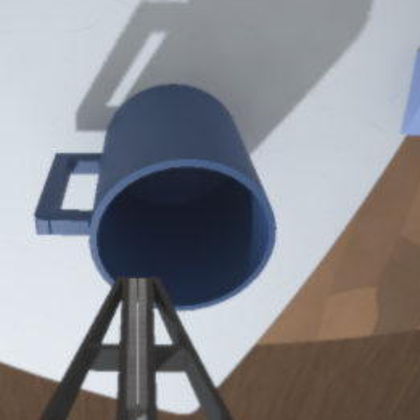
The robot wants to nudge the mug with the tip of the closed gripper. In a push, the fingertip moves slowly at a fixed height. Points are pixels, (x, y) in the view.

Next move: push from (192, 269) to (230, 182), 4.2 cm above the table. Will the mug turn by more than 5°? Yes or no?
Yes

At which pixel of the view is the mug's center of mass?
(165, 181)

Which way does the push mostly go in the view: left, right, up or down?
up
